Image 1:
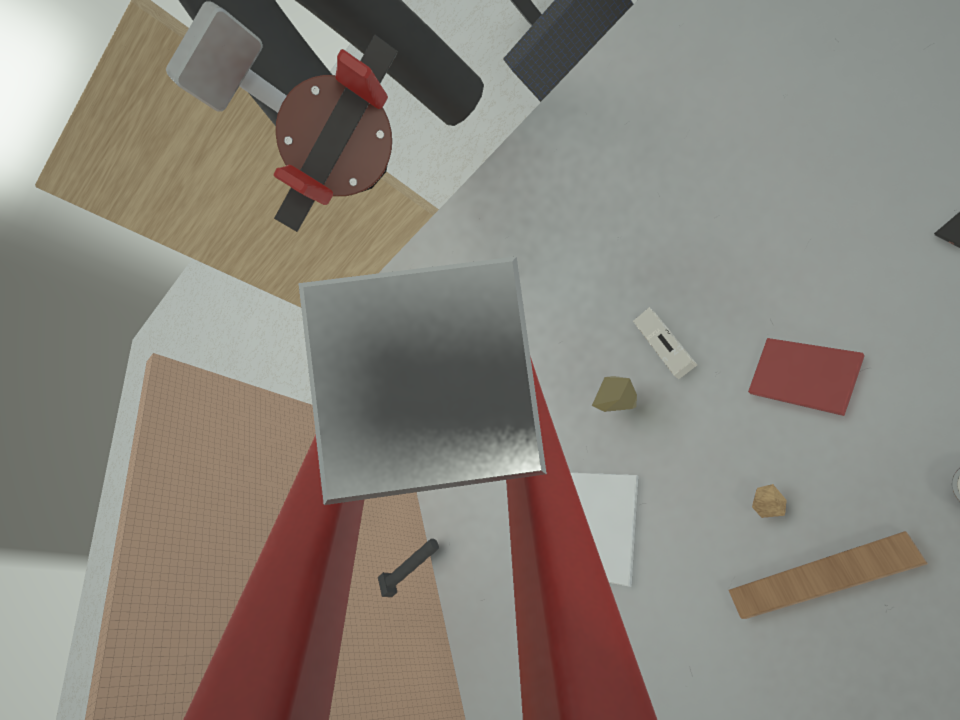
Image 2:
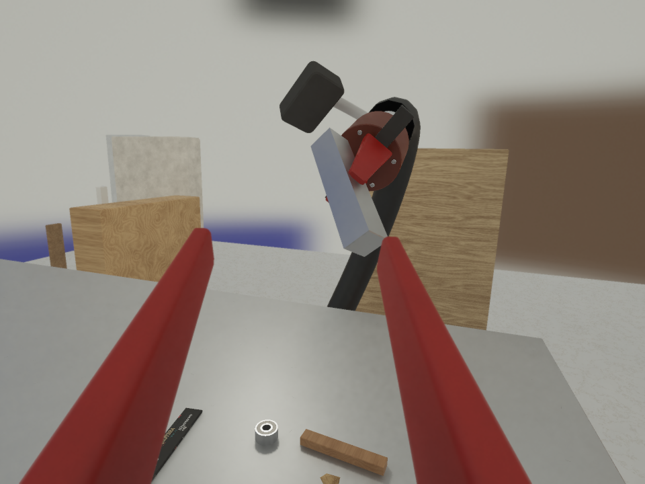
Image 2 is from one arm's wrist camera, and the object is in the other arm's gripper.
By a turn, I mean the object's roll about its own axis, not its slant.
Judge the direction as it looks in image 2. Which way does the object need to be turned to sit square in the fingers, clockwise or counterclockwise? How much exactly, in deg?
Counterclockwise, 10 degrees
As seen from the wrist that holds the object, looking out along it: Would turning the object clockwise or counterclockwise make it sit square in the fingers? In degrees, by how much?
Clockwise, 10 degrees
